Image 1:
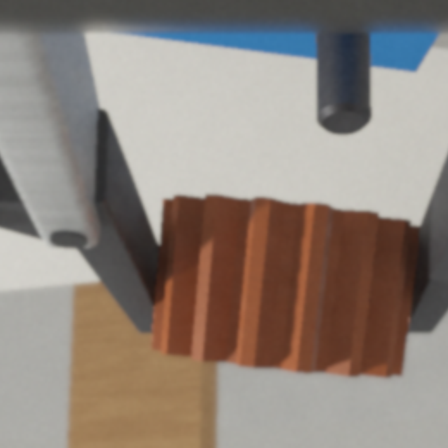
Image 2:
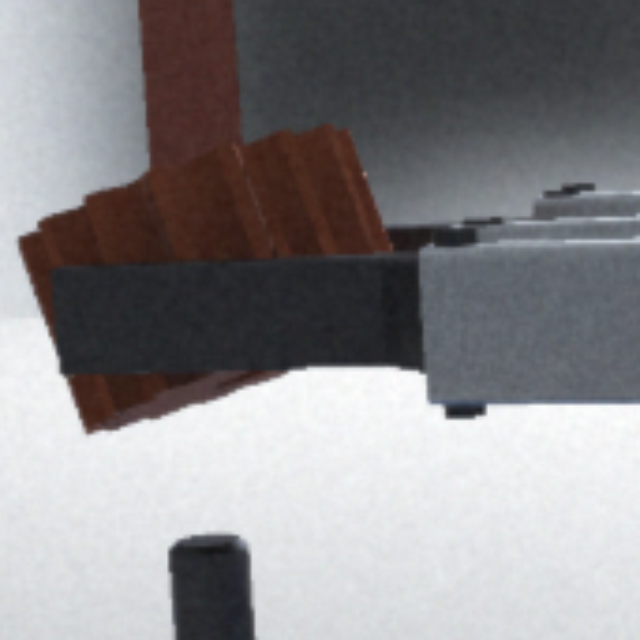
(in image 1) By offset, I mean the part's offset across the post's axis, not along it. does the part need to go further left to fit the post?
no

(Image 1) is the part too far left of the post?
yes

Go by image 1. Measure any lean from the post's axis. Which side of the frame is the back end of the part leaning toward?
Left

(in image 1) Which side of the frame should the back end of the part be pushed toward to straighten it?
Right

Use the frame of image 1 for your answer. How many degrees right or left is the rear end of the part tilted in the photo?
6.8° left.

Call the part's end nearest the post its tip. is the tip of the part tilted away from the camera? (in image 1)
no

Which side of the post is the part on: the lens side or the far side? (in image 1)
the lens side

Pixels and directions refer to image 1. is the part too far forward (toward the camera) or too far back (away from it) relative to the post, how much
too far forward, 4.3 mm
